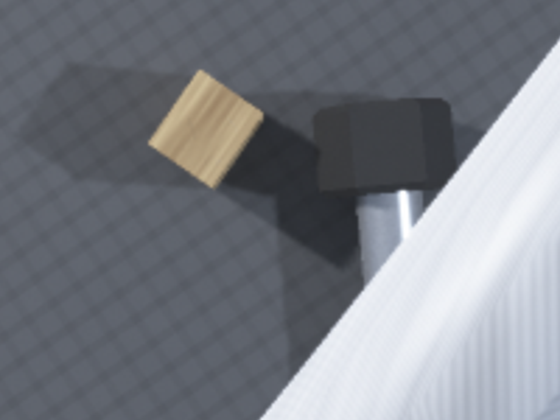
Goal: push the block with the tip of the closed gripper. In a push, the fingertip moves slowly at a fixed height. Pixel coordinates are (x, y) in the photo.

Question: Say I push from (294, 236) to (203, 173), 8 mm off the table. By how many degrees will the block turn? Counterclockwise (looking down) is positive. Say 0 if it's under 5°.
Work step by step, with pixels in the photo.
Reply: In the photo, it goes mostly left.
The center of mass is at (207, 130).
The push's line passes below the center of mass.
Pushing left, below the center of mass, turns it clockwise.
Answer: -63
